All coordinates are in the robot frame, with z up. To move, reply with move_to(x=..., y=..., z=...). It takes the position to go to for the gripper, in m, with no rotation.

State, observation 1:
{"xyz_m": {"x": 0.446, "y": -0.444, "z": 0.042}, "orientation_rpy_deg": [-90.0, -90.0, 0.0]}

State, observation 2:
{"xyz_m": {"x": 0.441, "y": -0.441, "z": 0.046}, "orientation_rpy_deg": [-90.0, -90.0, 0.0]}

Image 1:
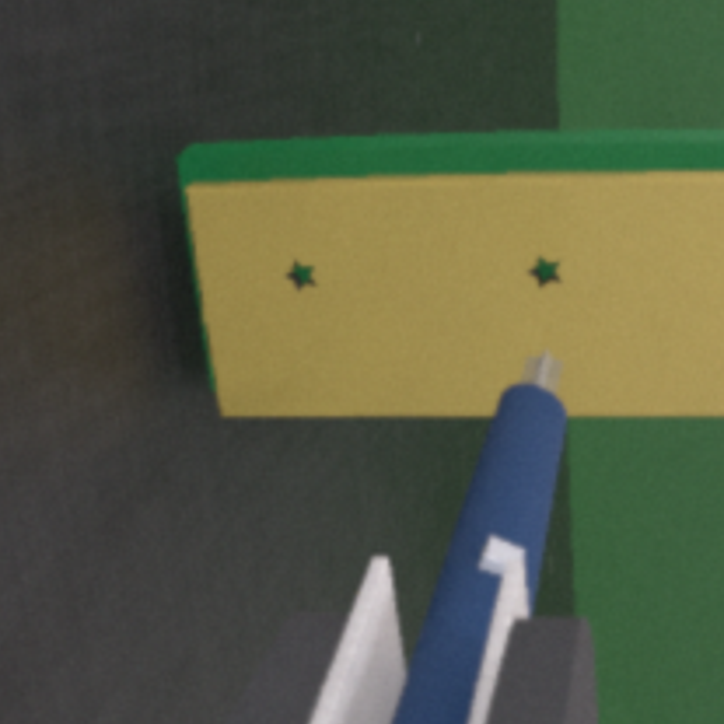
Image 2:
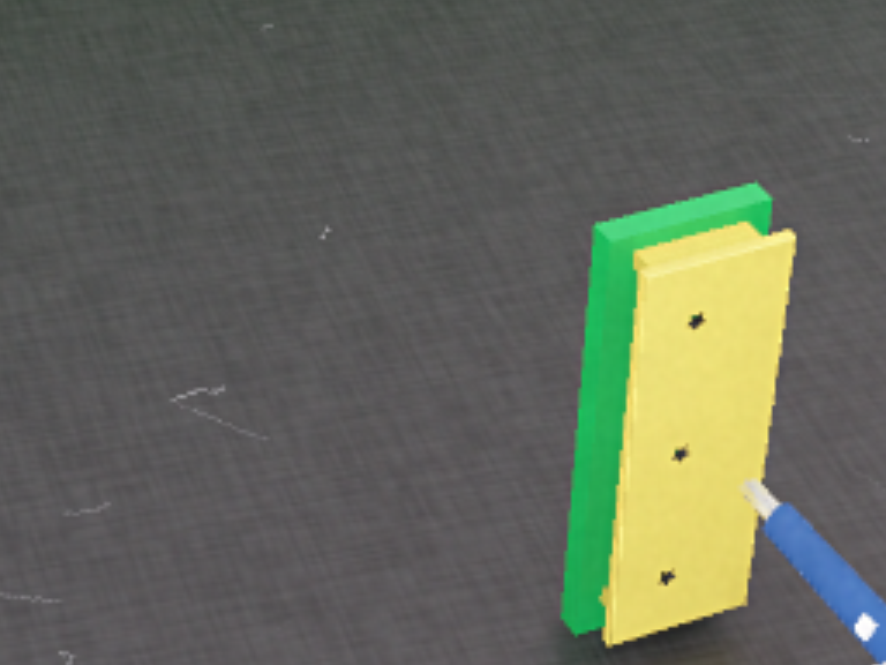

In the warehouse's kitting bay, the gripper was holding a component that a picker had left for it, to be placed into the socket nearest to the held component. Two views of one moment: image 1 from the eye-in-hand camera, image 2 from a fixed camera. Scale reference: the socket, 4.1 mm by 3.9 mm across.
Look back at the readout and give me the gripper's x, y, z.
{"x": 0.441, "y": -0.441, "z": 0.046}
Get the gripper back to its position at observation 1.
move_to(x=0.446, y=-0.444, z=0.042)
